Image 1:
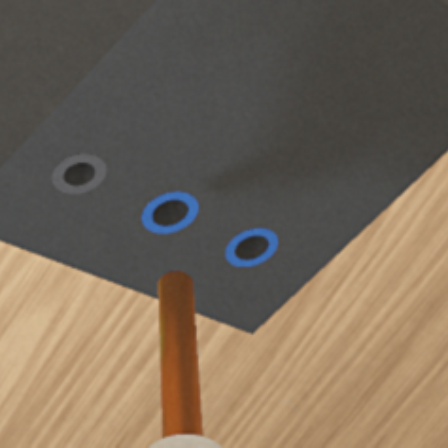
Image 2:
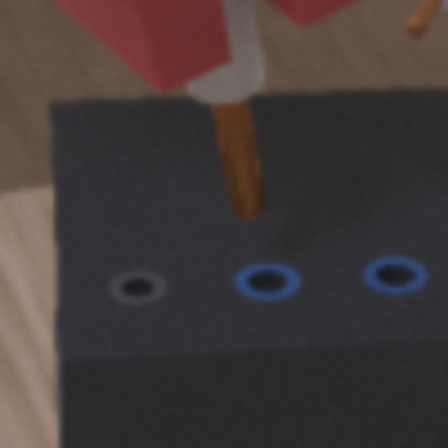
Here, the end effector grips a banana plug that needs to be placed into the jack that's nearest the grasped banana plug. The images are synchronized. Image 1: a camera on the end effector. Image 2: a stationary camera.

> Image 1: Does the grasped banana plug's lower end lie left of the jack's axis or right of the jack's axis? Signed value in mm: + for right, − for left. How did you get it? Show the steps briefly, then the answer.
Tip at (175, 278), jack at (170, 212)
Gap along the axis ≈ 9.3 mm
Pushed straight in, it lands at (159, 206)
Its miss has a component of 9.3 px left
Scale that way ≈ 8.17 px/mm
Offset = 9.3 / 8.17 = 1.1 mm
Final answer: -1.1
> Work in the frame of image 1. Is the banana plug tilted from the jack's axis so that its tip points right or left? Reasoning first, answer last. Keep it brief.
Tip at (175, 278)
10 mm back along its center line: (179, 372)
If it were straight, that would be at (196, 372)
The difference has a component of 16.4 px left
At about 9.84 px/mm, that's 16.4 / 9.84 = 1.7 mm
Its back end leans asin(1.7 / 10) = 10° that way, so its tip points right
Final answer: right
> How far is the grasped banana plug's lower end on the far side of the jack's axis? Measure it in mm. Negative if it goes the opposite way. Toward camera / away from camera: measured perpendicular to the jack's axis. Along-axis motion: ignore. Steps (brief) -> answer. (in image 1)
Image 1: tip at (175, 278), jack at (170, 212)
Image 2: tip at (249, 211), jack at (267, 281)
Let g be the gap along the axis, d the offset away from image 1's camera, and s the offset to the right in image 1
s ≈ -1.1 mm
In image 1 it looks 6.5 mm out along the axis: 0.81 g + 0.59 d = 6.5
In image 2 it looks 7.7 mm out along the axis: 0.83 g - 0.32 d + 0.46 s = 7.7
Solving: g = 9.2 mm, d = -1.7 mm
Final answer: -1.7
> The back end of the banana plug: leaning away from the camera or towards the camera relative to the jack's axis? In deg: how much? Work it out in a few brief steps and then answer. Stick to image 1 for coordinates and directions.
Tip at (175, 278)
10 mm back along its center line: (179, 372)
If it were straight, that would be at (196, 372)
The difference has a component of 3.6 px towards the camera
At about 5.78 px/mm, that's 3.6 / 5.78 = 0.6 mm
Its back end leans asin(0.6 / 10) = 3° that way, so its tip points away from the camera
Final answer: towards, 3°
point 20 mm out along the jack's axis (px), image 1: (211, 386)
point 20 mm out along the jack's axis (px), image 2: (269, 128)
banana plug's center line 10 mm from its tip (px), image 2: (236, 140)
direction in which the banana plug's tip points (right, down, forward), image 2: [0.07, 0.80, 0.60]
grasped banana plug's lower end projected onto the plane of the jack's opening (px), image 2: (249, 281)
